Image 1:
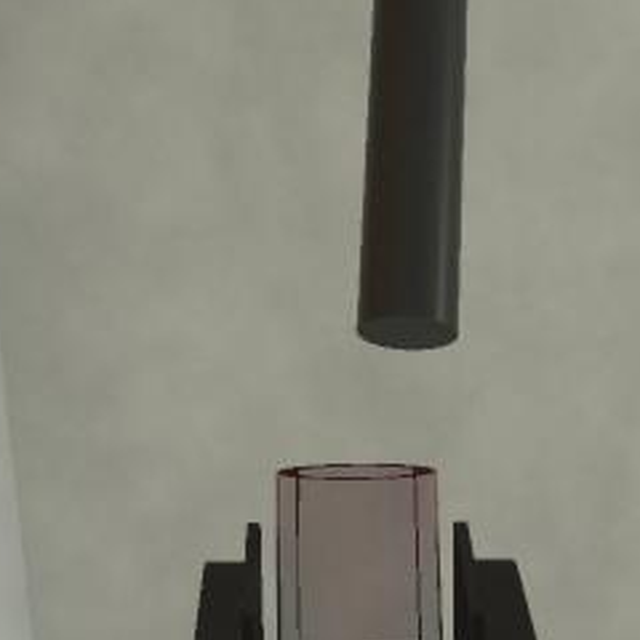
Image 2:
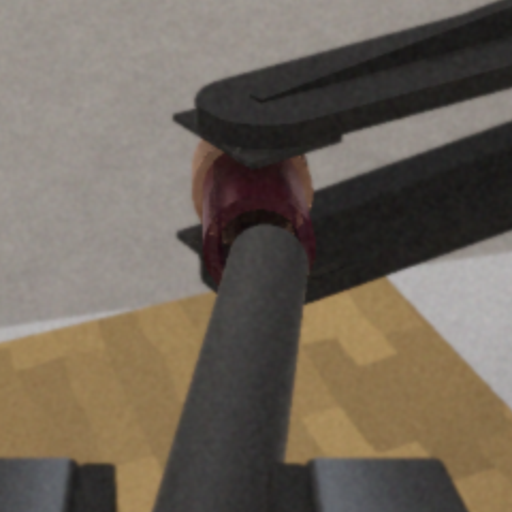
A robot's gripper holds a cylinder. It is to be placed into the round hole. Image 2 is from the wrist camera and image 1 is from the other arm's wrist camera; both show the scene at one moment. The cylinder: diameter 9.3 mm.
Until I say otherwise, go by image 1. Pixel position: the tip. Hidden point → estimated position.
(407, 333)

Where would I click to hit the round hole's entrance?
(355, 472)

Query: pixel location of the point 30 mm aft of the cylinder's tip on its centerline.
(418, 44)

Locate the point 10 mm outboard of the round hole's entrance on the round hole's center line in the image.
(353, 362)

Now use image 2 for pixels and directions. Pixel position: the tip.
(268, 264)

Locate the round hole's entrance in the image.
(259, 249)

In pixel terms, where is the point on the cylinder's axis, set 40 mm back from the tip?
(218, 500)

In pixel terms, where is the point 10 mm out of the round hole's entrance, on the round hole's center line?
(264, 291)

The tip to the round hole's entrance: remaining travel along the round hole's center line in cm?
1.3 cm

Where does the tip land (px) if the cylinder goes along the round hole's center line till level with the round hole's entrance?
(261, 212)

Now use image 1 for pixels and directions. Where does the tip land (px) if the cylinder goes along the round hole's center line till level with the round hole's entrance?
(411, 471)

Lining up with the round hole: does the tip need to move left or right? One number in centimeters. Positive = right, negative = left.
-0.5

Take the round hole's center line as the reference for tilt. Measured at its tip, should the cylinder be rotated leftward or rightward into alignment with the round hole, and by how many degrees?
Rightward, 3.9°

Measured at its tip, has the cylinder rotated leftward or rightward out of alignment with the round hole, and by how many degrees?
Leftward, 3.9°

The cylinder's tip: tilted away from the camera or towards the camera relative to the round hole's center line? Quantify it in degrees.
towards, 9.6°
